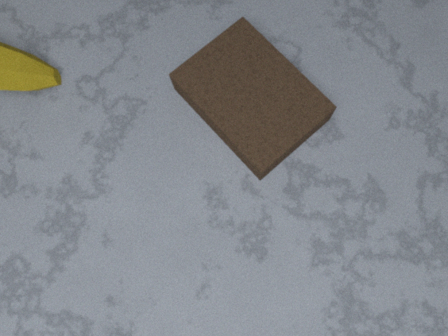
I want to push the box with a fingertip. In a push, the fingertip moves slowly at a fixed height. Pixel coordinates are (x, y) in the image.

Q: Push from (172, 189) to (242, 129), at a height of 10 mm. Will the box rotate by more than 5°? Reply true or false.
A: true
